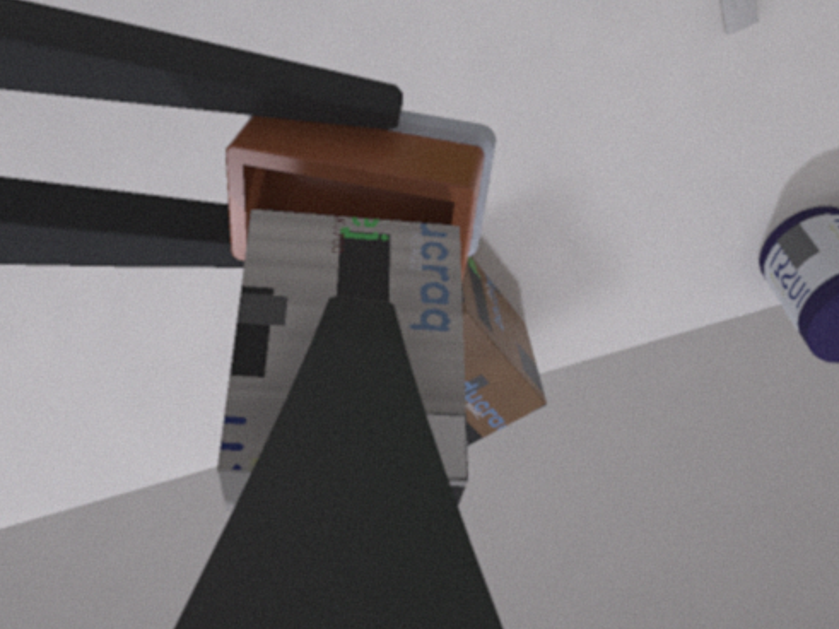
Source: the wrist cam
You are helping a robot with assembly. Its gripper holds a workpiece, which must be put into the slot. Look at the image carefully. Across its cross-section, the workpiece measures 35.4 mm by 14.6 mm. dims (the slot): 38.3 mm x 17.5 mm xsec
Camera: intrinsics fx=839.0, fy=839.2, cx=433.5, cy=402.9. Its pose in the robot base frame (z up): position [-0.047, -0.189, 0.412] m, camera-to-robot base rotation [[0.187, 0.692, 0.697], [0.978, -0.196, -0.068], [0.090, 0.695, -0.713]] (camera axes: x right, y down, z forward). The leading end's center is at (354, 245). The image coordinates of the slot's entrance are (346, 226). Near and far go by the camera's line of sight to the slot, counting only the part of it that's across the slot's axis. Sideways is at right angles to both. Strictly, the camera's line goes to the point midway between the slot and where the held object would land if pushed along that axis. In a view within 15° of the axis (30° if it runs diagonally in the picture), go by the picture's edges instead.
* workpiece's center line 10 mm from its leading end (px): (352, 290)
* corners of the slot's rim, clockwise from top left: (242, 163), (454, 201), (443, 284), (246, 248)
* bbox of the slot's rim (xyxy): [242, 163, 454, 284]
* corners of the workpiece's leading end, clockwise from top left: (251, 208), (459, 225), (447, 278), (256, 264)
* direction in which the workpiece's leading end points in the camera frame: [-0.01, -0.86, 0.51]
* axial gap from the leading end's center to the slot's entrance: 5.7 mm
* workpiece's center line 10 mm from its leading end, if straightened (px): (341, 276)
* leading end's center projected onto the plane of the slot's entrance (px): (362, 229)
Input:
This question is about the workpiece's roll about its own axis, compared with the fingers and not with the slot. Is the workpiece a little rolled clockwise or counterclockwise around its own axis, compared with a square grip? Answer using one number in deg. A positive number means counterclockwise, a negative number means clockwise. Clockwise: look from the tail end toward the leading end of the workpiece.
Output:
2
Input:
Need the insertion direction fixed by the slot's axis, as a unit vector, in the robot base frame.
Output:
[0.09, 0.23, -0.97]
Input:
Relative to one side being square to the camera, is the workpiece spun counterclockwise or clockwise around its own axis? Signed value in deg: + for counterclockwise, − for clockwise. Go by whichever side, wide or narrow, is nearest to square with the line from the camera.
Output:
-1
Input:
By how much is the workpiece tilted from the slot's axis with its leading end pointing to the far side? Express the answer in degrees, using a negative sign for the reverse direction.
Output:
-13
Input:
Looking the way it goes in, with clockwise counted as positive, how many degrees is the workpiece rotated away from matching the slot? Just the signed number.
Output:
+2
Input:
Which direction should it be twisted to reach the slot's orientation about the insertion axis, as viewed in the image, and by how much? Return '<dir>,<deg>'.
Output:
counterclockwise,2
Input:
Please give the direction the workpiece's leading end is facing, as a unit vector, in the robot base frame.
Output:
[-0.25, 0.12, -0.96]
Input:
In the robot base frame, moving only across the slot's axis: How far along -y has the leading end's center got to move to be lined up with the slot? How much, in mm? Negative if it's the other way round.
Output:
2.7
